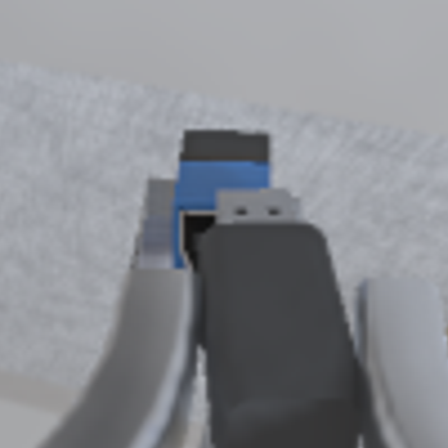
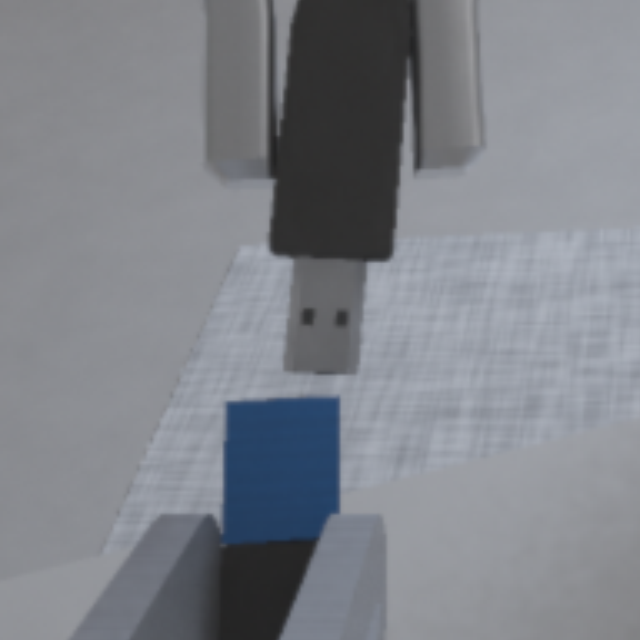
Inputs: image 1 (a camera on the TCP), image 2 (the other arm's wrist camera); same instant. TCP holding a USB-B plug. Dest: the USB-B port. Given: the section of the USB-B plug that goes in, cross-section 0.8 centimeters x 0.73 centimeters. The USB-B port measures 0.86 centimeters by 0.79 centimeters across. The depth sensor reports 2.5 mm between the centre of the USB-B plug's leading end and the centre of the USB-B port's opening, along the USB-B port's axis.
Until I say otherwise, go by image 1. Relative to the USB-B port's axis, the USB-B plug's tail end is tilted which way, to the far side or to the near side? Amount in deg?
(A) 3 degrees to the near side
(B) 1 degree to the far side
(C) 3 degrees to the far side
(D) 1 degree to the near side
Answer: C

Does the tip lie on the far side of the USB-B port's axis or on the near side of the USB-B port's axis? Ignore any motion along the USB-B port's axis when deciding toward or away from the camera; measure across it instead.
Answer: near side

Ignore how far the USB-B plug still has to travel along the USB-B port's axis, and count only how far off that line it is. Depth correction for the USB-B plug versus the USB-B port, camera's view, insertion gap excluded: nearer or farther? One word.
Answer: farther

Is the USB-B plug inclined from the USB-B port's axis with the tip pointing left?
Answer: yes
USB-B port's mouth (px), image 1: (221, 245)
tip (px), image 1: (252, 217)
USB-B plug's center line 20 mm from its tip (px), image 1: (268, 309)
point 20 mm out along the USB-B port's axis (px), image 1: (216, 328)
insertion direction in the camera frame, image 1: [0.00, -0.49, 0.87]
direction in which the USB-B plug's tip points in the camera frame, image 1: [-0.08, -0.54, 0.84]
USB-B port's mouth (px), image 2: (284, 399)
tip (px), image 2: (320, 373)
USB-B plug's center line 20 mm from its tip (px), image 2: (337, 183)
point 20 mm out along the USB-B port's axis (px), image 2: (287, 202)
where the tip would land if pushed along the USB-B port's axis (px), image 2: (320, 397)
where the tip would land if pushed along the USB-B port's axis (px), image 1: (252, 208)

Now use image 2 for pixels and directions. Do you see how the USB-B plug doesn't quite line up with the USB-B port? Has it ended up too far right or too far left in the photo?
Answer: It's ended up too far right.
